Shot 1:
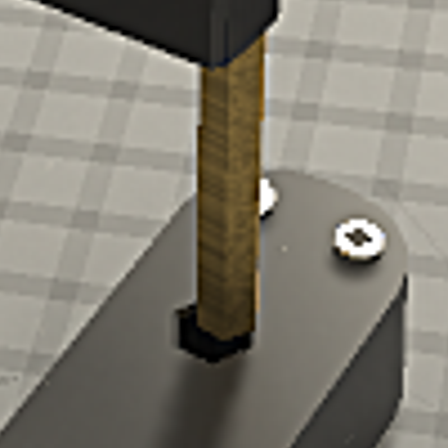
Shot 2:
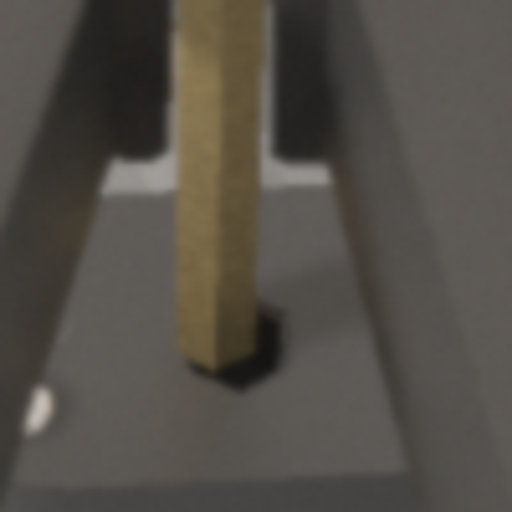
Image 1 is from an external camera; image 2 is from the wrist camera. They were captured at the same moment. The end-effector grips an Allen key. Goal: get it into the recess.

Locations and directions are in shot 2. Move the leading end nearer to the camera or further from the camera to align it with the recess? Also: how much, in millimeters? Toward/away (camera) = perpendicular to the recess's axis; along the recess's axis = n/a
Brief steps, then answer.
Shot 2: leading end at x=215, y=334, recess at x=239, y=341
Shot 1: leading end at x=226, y=317, recess at x=213, y=329
Let g be the gap along the axis, d the offset away from shot 2's camera, and s the offset to the right in shot 2
s ≈ -1.5 mm
In shot 2 it looks 0.3 mm out along the axis: 0.51 g + 0.86 d + 0.01 s = 0.3
In shot 1 it looks 0.9 mm out along the axis: 0.66 g - 0.48 d - 0.58 s = 0.9
Solving: g = 0.2 mm, d = 0.2 mm
Final answer: nearer, 0.2 mm

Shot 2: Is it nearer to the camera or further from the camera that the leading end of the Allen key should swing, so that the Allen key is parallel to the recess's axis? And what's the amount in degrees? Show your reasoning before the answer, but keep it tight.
If it were straight, the Allen key would be seen about 31° from end-on
It's seen about 32° from end-on
Its tail end leans 32 - 31 = 1° further from the camera, so its leading end points nearer to the camera
Final answer: further, 1°

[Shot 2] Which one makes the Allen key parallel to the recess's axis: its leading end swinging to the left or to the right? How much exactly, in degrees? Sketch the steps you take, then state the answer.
Leading end at x=215, y=334
30 mm back along its center line: x=222, y=21
If it were straight, that would be at x=234, y=34
The difference has a component of 13.1 px to the left
At about 19.26 px/mm, that's 13.1 / 19.26 = 0.7 mm
Its tail end leans asin(0.7 / 30) = 1° that way, so its leading end points to the right
Final answer: left, 1°

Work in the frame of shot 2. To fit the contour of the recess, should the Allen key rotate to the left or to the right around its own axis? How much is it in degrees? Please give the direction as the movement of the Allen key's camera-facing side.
right, 5°
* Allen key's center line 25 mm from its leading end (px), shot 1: x=231, y=89
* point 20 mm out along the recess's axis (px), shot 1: x=206, y=150
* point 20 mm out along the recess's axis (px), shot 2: x=253, y=151
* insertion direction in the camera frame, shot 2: [-0.03, 0.67, 0.74]
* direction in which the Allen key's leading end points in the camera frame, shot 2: [-0.01, 0.69, 0.72]
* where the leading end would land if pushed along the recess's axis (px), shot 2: x=215, y=336
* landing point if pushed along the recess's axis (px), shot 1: x=226, y=319

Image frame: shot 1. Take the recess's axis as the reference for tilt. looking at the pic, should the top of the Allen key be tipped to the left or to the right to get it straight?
left

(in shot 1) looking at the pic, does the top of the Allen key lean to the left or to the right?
right
